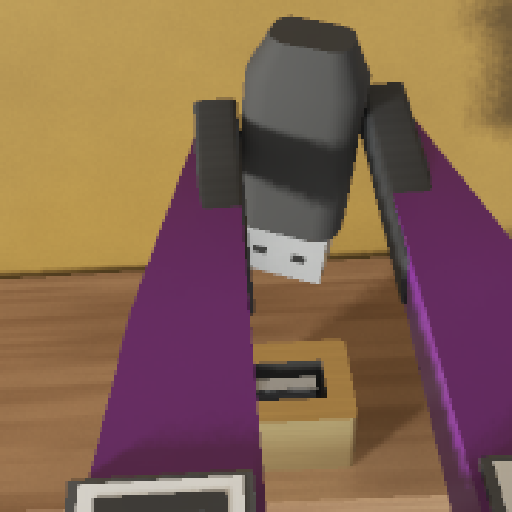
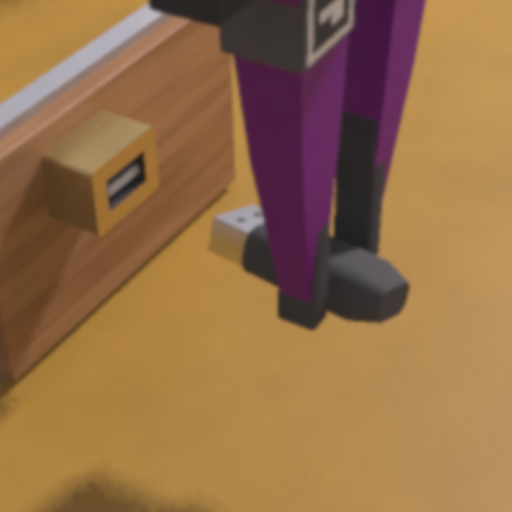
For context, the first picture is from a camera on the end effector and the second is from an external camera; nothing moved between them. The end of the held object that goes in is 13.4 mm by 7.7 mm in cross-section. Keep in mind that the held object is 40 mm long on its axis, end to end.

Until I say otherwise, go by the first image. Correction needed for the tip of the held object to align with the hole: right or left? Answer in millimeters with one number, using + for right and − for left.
+0.1

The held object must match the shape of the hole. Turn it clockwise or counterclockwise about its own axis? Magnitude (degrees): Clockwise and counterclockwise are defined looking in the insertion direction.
18.3° counterclockwise

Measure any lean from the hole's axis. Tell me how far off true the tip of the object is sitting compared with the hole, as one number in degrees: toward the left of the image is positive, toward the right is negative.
6.2°

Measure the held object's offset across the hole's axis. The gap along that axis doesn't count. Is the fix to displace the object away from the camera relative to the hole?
No

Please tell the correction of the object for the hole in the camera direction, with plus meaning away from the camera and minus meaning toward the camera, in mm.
-2.5 mm

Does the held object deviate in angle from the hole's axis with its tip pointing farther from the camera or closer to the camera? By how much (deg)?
1.0° closer

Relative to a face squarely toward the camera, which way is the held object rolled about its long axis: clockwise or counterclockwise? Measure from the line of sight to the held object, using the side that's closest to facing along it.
Clockwise

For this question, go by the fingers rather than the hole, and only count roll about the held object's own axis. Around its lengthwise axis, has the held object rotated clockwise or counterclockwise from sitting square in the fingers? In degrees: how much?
18.3° clockwise
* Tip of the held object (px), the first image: (281, 258)
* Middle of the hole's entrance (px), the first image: (284, 380)
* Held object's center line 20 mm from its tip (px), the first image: (295, 157)
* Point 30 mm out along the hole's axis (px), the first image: (282, 255)
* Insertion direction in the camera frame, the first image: [0.10, 0.75, 0.65]
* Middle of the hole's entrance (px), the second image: (126, 181)
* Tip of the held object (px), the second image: (229, 226)
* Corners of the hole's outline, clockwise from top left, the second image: (106, 181), (143, 150), (146, 180), (109, 212)
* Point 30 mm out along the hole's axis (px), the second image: (242, 221)
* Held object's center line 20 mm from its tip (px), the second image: (306, 262)
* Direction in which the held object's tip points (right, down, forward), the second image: [-0.75, -0.36, 0.56]
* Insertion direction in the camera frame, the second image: [-0.81, -0.30, 0.50]
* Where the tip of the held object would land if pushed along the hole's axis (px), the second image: (127, 190)
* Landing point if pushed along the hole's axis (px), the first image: (283, 369)
